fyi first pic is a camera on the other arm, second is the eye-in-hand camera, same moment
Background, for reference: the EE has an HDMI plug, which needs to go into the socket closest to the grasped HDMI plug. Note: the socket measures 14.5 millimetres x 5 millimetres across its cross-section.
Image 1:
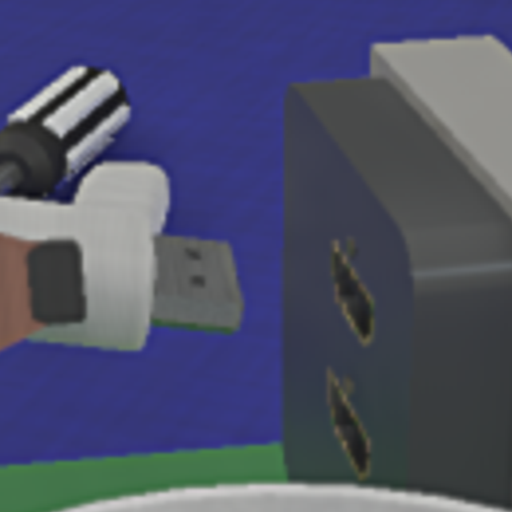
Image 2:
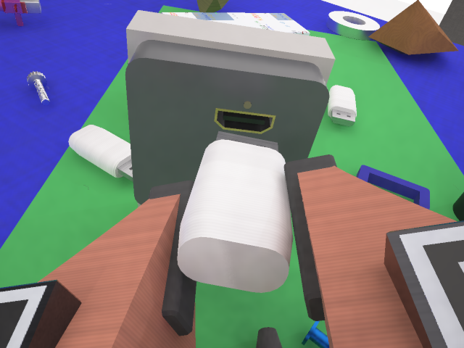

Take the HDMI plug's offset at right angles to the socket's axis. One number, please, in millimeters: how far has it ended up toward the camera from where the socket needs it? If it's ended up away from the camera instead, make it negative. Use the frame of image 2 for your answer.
+2 mm

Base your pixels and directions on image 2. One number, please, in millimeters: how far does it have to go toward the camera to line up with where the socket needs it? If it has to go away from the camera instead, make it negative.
-2 mm

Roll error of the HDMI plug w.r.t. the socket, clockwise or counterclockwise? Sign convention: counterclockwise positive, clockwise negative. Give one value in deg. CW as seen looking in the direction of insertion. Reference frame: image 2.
-2

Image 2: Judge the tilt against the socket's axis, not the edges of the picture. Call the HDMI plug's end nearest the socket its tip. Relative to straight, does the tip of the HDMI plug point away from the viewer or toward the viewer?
away

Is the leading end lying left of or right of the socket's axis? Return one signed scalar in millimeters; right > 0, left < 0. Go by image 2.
0

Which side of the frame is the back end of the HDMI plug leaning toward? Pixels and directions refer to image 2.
Left

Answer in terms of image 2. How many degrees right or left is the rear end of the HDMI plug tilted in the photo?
4° left.
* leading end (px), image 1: [233, 292]
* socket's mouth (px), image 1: [351, 296]
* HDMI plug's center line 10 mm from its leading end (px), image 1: [134, 281]
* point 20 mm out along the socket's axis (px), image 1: [157, 315]
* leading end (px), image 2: [246, 144]
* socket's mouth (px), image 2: [244, 121]
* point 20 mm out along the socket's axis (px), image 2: [245, 172]
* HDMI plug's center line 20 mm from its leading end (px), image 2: [241, 192]
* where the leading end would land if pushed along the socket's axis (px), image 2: [245, 116]
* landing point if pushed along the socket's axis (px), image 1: [352, 281]
